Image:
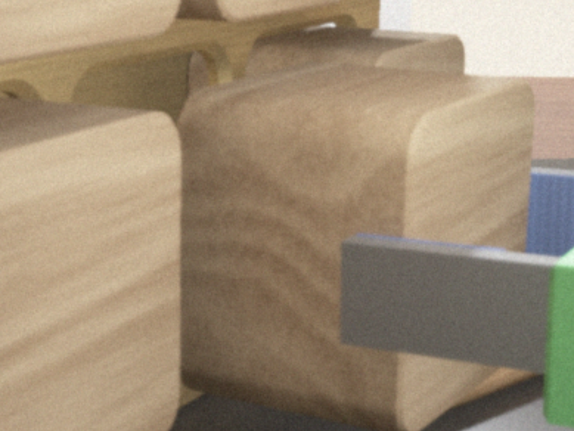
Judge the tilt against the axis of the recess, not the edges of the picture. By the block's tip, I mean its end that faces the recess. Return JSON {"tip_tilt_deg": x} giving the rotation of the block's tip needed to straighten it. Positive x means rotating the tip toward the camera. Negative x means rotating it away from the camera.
{"tip_tilt_deg": 3}
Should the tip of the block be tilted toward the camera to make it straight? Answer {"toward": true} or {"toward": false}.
{"toward": true}
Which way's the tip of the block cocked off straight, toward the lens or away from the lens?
Away
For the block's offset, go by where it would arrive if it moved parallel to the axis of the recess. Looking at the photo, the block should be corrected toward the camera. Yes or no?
Yes
